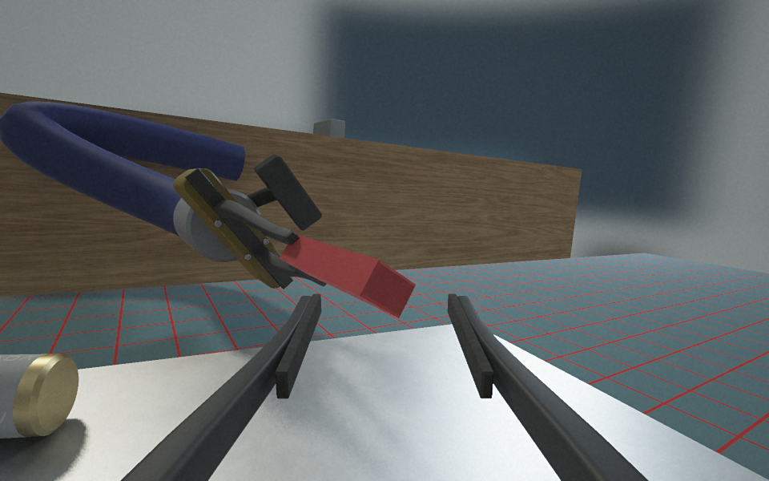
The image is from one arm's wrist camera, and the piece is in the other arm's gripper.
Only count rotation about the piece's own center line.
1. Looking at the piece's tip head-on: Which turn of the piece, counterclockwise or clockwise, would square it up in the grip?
clockwise
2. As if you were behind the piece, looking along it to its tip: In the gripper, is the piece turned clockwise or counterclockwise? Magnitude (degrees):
clockwise, 19.3°
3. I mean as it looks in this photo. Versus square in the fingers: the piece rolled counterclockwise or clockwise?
counterclockwise
